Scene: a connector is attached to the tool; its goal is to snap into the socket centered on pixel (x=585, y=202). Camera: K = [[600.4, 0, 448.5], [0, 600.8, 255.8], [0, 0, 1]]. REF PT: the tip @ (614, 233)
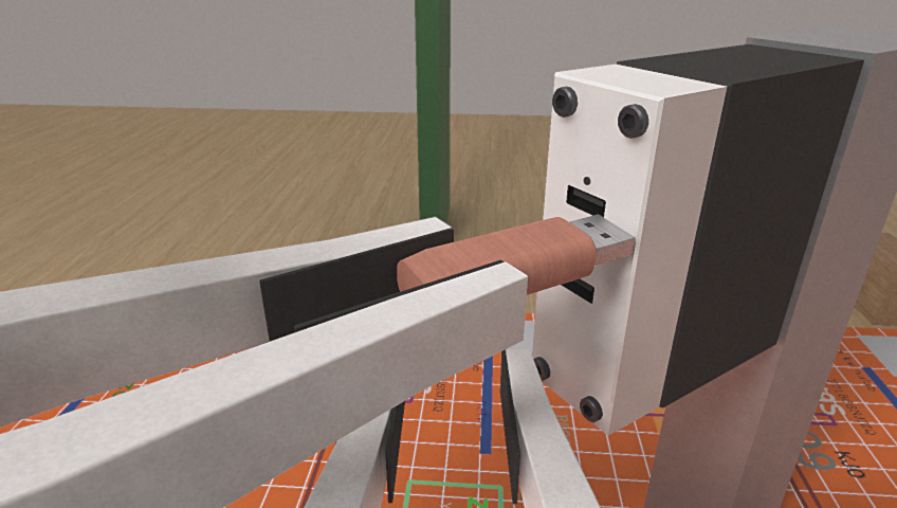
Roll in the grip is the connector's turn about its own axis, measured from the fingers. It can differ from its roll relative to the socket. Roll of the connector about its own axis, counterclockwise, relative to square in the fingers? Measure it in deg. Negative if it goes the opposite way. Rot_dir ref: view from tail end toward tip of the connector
-5

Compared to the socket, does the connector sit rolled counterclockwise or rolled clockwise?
Clockwise

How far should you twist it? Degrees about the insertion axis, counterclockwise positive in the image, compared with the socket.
+5

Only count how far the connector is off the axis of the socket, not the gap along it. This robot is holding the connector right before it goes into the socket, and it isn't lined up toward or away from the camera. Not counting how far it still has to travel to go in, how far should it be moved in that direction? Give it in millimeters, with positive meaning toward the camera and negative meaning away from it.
-6.6 mm

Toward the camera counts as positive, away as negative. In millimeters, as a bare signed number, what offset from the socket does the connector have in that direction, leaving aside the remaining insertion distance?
6.6

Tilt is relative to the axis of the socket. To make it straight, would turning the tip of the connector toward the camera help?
No

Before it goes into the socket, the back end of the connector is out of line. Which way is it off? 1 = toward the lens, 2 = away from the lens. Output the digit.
2

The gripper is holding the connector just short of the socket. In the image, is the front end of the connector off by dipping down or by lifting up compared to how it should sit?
down

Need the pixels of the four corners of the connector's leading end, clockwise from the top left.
(598, 213), (636, 237), (632, 255), (595, 230)

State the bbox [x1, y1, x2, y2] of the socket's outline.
[565, 184, 606, 220]

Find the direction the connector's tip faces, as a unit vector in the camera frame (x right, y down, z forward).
[0.87, -0.22, 0.44]

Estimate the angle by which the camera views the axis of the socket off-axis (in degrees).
47 deg

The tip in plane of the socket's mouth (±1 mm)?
Yes

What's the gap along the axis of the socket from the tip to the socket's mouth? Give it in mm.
0.5 mm

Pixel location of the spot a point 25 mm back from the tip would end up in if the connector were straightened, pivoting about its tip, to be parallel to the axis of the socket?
(528, 262)

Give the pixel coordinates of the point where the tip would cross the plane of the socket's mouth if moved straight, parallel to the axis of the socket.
(616, 233)
